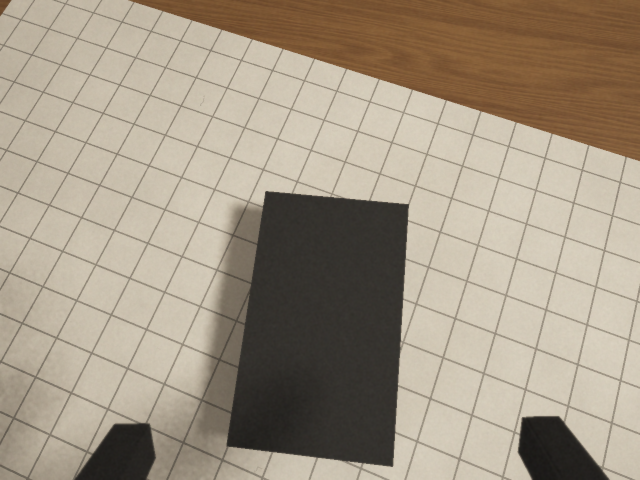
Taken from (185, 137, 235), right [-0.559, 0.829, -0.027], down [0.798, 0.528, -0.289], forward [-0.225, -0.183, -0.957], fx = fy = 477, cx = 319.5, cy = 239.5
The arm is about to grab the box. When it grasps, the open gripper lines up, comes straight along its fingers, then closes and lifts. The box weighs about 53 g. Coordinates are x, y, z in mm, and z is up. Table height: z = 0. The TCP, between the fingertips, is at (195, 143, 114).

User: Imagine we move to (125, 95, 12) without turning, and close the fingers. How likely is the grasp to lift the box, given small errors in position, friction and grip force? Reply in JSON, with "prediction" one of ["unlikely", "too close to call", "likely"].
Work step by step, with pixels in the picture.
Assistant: Open fingertips: (241, 231) and (417, 226)
Their height above the table: 12 mm
Way in: clear.
The fingers overlap it by 24 mm from their tips.
Width at the pads: 68 mm
Once gripped, the pads press on it about 5° from head-on.
Weight: about 53 g
Center of mass: (324, 321)
The pads can hold that.
Answer: {"prediction": "likely"}
